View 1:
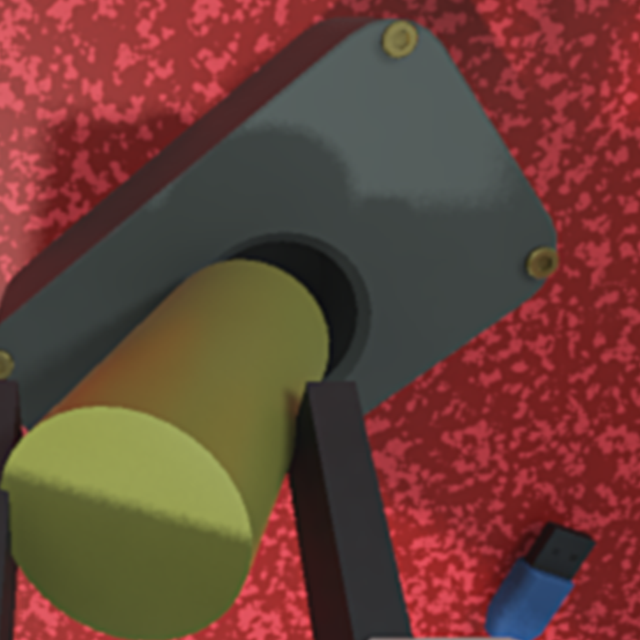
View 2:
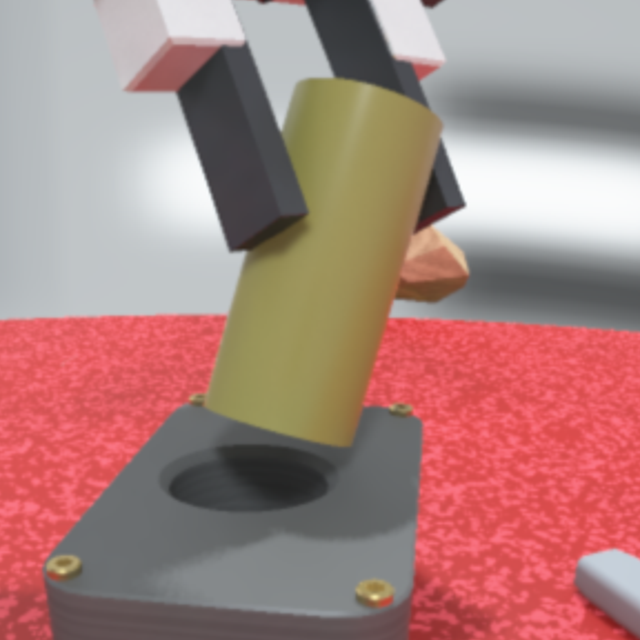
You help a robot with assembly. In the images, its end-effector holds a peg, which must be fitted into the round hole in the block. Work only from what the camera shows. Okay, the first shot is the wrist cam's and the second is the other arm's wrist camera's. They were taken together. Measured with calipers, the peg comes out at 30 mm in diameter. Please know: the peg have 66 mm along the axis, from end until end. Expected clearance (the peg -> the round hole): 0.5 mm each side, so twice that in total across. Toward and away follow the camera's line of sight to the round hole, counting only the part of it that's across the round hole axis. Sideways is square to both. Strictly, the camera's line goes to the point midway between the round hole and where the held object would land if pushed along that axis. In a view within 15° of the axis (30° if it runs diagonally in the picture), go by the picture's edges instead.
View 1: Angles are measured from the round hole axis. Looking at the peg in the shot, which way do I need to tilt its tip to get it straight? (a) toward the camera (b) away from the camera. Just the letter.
a

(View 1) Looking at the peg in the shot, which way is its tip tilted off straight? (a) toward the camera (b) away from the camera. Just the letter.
b

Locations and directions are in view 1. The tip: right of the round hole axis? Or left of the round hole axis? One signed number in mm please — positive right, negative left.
-7.0

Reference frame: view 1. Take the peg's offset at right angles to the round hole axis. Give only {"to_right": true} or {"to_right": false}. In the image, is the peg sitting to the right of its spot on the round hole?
{"to_right": false}
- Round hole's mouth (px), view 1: (277, 326)
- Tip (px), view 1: (242, 343)
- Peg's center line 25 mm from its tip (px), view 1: (207, 396)
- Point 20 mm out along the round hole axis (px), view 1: (299, 365)
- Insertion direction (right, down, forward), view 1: [-0.03, -0.40, 0.92]
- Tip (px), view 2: (277, 424)
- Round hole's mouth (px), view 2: (248, 475)
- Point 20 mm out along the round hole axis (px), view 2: (247, 375)
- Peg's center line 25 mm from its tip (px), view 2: (312, 301)
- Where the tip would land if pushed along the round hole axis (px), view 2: (277, 464)
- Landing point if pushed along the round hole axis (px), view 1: (235, 328)
